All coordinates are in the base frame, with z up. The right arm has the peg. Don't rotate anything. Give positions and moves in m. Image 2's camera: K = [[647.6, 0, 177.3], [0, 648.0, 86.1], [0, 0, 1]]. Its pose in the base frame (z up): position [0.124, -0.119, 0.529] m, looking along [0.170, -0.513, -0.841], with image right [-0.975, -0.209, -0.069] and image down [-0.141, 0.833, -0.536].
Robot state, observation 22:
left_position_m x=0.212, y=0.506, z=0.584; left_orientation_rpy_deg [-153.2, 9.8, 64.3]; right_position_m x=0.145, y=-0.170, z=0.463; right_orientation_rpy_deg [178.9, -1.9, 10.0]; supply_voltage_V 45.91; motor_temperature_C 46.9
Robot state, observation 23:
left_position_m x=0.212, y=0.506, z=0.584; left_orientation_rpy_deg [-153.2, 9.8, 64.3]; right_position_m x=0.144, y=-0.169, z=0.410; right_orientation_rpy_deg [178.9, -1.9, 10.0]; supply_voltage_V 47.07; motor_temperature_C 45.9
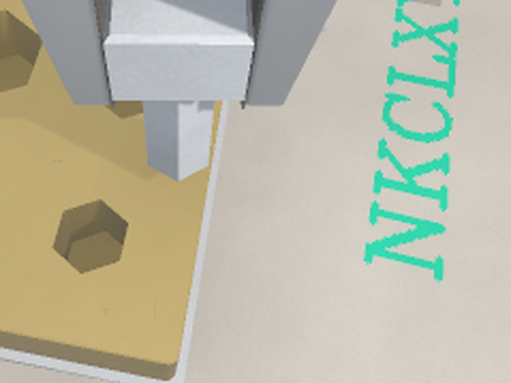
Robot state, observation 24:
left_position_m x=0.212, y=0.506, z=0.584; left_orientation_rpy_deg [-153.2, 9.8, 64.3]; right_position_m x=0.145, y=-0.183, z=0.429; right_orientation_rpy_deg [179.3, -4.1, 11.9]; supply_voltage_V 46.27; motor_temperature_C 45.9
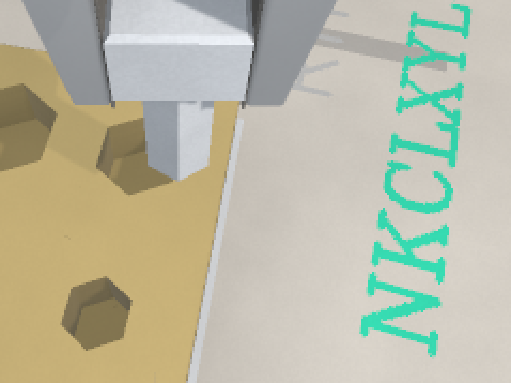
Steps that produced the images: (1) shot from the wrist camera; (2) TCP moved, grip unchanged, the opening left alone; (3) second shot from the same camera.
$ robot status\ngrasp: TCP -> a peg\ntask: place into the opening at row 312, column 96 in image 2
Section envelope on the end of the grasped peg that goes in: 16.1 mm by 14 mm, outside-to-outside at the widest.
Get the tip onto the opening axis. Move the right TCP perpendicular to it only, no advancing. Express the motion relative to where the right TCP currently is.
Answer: x=0.013, y=0.034, z=0.001
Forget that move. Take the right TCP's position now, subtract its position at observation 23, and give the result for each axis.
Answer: x=0.001, y=-0.014, z=0.019
